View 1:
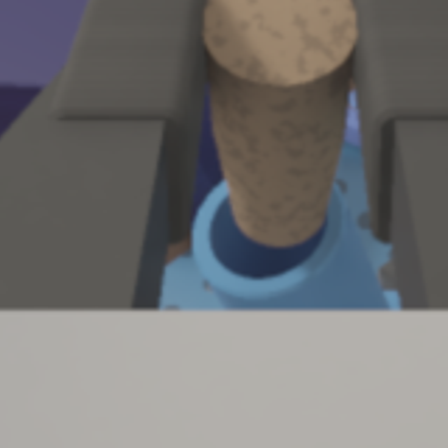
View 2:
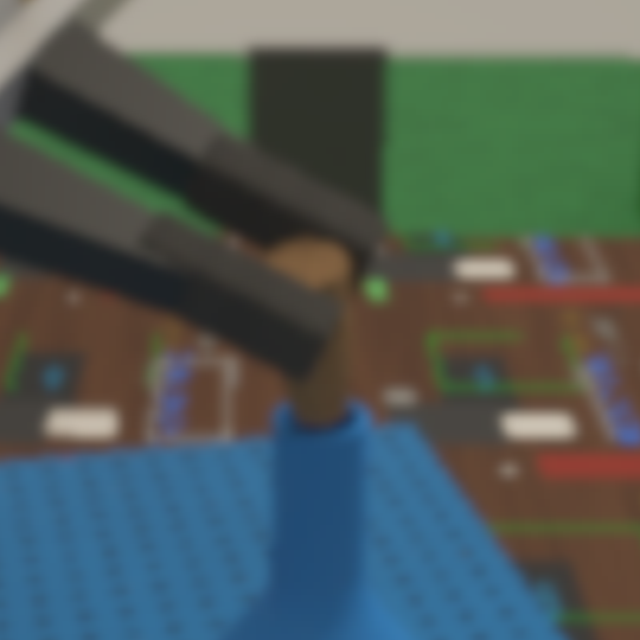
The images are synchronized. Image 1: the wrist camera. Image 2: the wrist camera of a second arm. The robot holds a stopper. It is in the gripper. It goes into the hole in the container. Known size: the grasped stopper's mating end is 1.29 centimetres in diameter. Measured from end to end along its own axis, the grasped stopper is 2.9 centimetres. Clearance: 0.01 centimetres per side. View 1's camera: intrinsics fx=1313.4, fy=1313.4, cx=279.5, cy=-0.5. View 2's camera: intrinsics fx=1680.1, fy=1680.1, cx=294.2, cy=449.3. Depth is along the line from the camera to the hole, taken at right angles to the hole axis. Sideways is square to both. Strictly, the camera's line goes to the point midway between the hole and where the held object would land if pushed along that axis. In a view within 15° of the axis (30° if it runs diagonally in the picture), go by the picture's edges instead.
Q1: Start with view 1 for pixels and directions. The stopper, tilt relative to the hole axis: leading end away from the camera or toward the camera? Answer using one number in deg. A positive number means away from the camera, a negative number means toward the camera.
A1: 7

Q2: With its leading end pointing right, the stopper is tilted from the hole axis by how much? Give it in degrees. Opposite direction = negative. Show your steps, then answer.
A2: Leading end at (279, 205)
20 mm back along its center line: (279, 87)
If it were straight, that would be at (223, 89)
The difference has a component of 51.4 px right
At about 10.73 px/mm, that's 51.4 / 10.73 = 4.8 mm
Its rear end leans asin(4.8 / 20) = 14° that way, so its leading end points left
Final answer: -14

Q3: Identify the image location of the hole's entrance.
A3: (267, 224)

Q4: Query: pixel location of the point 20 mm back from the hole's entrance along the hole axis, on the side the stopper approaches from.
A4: (210, 112)

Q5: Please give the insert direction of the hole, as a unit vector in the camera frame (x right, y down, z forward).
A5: [0.27, 0.65, 0.71]

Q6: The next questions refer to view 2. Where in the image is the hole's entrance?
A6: (321, 416)

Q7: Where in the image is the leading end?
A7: (320, 408)

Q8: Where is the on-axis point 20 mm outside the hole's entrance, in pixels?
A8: (323, 305)

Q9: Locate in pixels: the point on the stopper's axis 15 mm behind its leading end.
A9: (312, 336)

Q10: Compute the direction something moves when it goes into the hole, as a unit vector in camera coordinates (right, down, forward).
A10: [-0.01, 0.90, 0.44]

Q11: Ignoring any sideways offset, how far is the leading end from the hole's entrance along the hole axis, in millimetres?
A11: 2.4 mm

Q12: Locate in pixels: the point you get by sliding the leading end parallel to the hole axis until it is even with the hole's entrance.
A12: (319, 421)

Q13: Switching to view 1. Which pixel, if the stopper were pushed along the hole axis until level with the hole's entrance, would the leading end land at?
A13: (285, 217)
